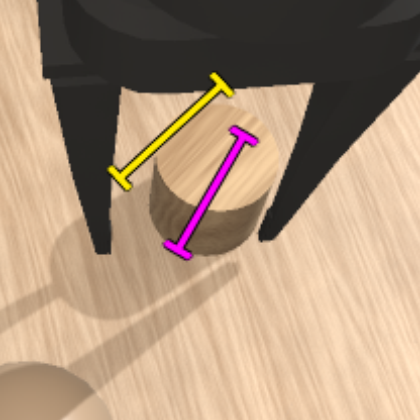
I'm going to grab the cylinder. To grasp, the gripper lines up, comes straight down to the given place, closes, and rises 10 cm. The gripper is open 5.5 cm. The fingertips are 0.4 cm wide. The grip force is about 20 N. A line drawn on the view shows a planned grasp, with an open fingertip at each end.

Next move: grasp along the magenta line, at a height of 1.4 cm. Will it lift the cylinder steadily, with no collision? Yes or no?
Yes
